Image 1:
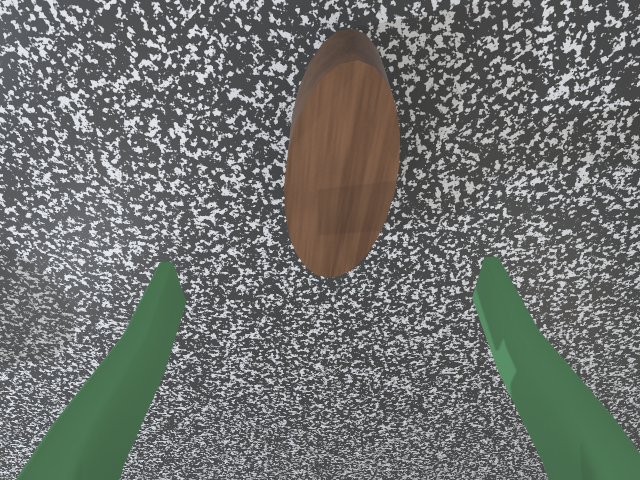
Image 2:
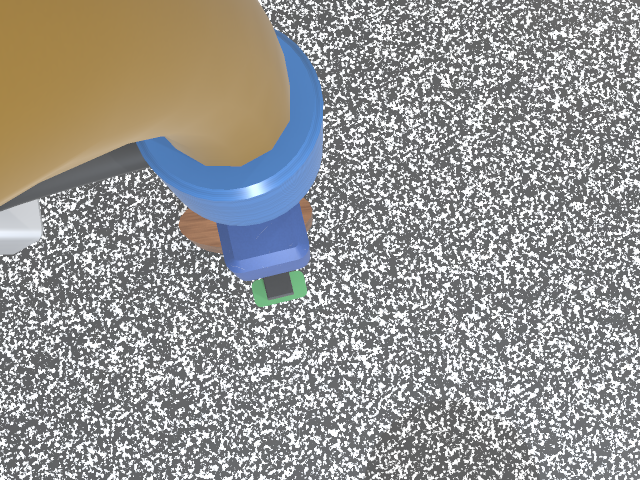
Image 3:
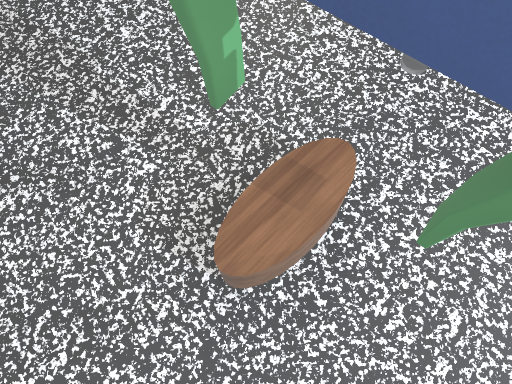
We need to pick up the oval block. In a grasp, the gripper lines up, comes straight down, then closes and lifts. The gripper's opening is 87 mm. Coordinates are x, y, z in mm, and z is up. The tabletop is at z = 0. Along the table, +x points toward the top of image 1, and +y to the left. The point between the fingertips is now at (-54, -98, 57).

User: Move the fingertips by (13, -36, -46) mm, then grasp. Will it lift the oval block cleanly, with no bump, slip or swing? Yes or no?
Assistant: No

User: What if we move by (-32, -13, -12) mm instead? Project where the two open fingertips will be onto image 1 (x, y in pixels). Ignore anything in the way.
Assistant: (243, 321) and (486, 318)

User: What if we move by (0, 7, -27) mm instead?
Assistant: (180, 226) and (436, 221)

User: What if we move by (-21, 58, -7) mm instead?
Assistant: (26, 310) and (283, 306)

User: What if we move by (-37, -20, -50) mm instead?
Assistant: (270, 260) and (472, 257)

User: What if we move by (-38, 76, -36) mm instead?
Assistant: (36, 282) and (247, 279)

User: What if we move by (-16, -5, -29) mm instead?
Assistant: (221, 256) and (460, 252)
